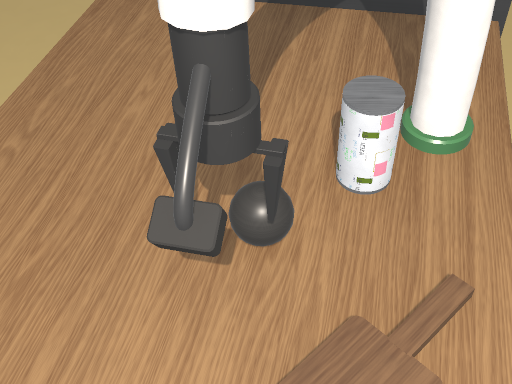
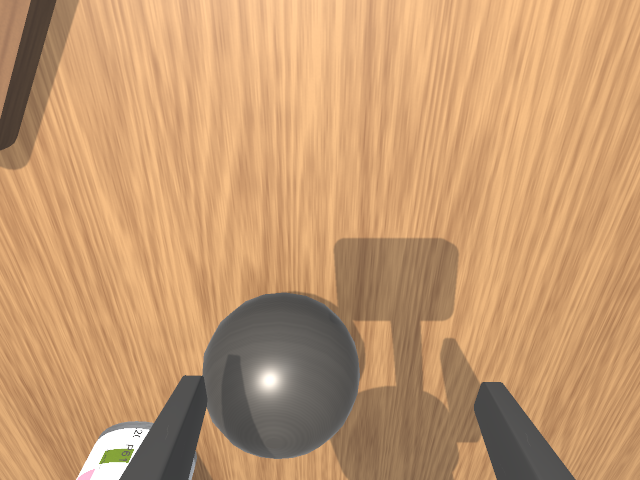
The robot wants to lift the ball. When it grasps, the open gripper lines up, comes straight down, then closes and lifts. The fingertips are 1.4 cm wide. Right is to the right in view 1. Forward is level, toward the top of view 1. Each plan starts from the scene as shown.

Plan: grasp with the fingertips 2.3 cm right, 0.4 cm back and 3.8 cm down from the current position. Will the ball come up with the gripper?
No.

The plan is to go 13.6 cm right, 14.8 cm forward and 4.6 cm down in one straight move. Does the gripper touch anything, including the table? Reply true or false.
true
